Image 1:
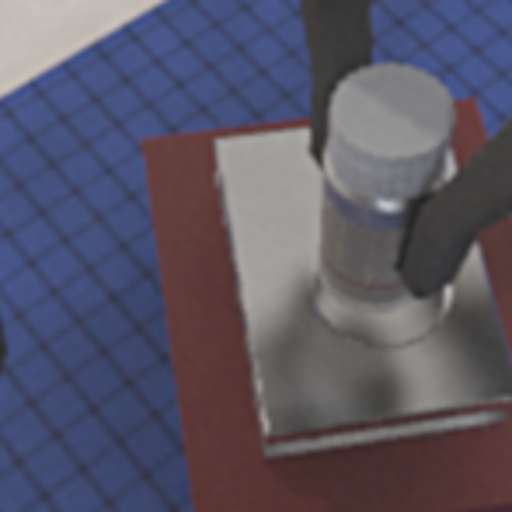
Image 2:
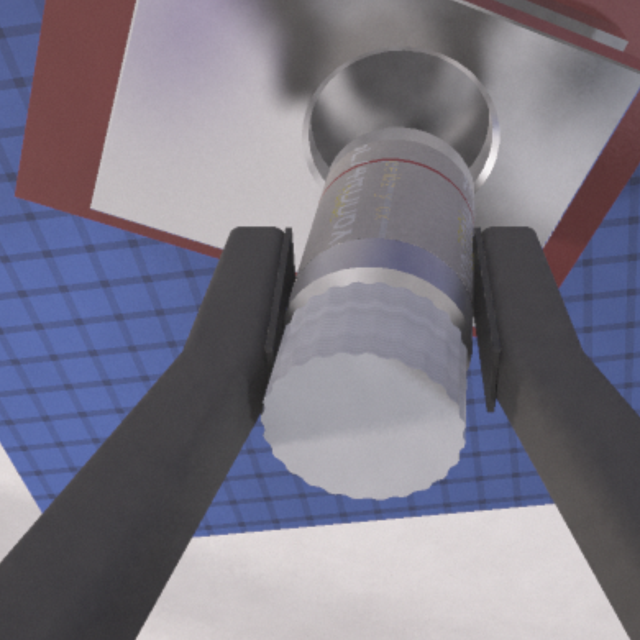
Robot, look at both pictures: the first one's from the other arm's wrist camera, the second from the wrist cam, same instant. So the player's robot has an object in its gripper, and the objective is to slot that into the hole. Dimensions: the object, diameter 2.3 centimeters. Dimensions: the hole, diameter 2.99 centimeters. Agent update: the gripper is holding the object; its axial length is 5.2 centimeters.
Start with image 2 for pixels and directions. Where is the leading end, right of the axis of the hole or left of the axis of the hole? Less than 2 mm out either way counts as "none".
none
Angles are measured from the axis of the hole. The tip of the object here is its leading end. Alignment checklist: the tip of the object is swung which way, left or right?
right
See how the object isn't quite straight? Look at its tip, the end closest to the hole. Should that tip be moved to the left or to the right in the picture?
Left
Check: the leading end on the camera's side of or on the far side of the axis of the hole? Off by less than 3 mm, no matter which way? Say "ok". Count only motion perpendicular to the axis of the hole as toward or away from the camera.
far side
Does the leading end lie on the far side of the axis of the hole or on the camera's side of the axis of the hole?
far side
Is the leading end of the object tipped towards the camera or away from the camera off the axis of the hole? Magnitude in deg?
1° away
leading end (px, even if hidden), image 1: [371, 273]
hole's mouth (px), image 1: [381, 284]
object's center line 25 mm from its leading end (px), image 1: [380, 203]
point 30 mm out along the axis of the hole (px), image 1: [398, 214]
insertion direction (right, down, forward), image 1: [-0.03, 0.42, 0.91]
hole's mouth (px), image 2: [400, 141]
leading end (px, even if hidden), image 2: [400, 189]
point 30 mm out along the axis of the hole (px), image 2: [404, 247]
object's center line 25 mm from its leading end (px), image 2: [385, 282]
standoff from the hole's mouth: 9 mm
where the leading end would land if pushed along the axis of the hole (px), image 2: [399, 161]
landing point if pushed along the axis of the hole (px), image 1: [366, 291]
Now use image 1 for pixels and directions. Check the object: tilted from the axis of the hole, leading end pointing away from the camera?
no
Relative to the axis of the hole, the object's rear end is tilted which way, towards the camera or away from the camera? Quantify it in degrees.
5° away
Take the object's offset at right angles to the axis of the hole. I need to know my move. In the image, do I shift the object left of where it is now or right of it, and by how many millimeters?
Right of it, 3 mm
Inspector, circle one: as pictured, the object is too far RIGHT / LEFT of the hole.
Left
